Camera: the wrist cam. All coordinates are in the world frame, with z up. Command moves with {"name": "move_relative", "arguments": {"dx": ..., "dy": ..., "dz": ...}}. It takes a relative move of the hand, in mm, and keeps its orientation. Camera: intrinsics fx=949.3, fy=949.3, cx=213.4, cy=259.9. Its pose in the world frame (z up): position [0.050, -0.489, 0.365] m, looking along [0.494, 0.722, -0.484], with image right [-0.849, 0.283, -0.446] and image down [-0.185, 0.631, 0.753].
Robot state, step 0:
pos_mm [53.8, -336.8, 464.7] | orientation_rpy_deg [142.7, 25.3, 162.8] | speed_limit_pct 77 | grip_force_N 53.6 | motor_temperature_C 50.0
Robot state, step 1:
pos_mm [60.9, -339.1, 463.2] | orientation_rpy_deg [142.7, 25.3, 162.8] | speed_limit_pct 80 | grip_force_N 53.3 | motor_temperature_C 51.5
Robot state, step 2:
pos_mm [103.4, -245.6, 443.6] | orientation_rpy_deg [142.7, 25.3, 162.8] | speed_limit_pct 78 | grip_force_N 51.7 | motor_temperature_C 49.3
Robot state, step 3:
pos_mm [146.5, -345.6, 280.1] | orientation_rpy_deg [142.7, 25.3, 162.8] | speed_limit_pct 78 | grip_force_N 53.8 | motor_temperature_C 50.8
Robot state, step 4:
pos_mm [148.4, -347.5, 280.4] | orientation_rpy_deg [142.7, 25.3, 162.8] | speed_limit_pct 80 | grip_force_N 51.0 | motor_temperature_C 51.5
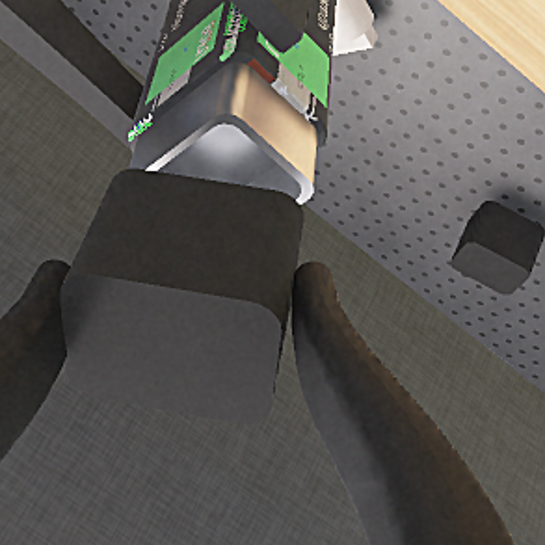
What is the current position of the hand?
[148.4, -347.5, 280.4]
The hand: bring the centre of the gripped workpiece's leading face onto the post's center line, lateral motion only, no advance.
{"name": "move_relative", "arguments": {"dx": -1.2, "dy": -1.8, "dz": -0.7}}
